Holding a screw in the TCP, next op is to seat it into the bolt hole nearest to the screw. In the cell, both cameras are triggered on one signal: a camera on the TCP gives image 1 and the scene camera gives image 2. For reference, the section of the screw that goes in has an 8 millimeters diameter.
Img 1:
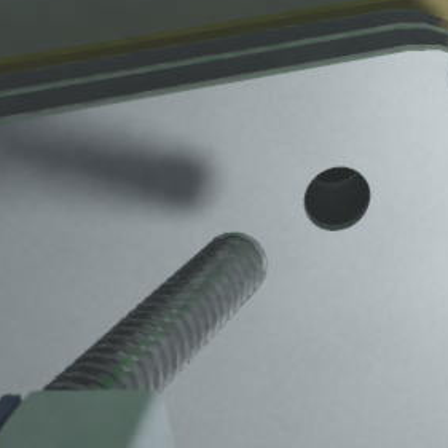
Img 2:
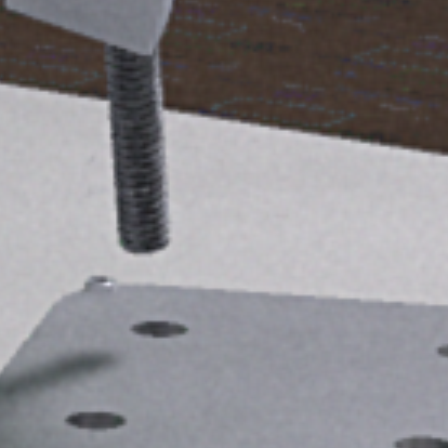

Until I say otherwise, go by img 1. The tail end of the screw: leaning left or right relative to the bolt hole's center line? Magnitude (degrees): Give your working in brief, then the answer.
Tip at [236, 263]
20 mm back along its center line: [146, 350]
If it were straight, that would be at [223, 338]
The difference has a component of 77.9 px left
At about 11.06 px/mm, that's 77.9 / 11.06 = 7.0 mm
Its tail end leans asin(7.0 / 20) = 20° that way, so its tip points right
Answer: left, 20 deg
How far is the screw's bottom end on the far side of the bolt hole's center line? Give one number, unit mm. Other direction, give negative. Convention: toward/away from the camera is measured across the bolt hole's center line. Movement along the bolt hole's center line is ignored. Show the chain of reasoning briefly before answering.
Img 1: tip at [236, 263], bolt hole at [337, 198]
Img 2: tip at [144, 241], bolt hole at [159, 329]
Let g be the gap along the axis, d the offset away from img 1's camera, and s the offset to the right in img 1
s ≈ -11.7 mm
In img 1 it looks 5.2 mm out along the axis: 0.3 g + 0.95 d + 0.12 s = 5.2
In img 2 it looks 12.9 mm out along the axis: 0.96 g - 0.09 d + 0.26 s = 12.9
Solving: g = 16.8 mm, d = 1.7 mm
Answer: 1.7
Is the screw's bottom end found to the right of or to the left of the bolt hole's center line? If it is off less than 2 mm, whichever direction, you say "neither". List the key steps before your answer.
Tip at [236, 263], bolt hole at [337, 198]
Gap along the axis ≈ 16.7 mm
Pushed straight in, it lands at [244, 215]
Its miss has a component of 92.0 px left
Scale that way ≈ 7.89 px/mm
Offset = 92.0 / 7.89 = 11.7 mm
Answer: left
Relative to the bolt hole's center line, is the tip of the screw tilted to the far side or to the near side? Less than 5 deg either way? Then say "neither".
neither
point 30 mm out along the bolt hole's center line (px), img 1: [344, 285]
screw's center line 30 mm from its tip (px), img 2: [133, 68]
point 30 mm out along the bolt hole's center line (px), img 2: [163, 135]
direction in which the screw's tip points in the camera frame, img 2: [0.05, 0.75, 0.66]
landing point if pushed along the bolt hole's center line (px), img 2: [142, 349]
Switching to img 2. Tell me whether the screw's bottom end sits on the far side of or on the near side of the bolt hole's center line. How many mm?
near side, 11.5 mm
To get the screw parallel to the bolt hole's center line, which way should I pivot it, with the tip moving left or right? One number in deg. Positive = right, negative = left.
-4
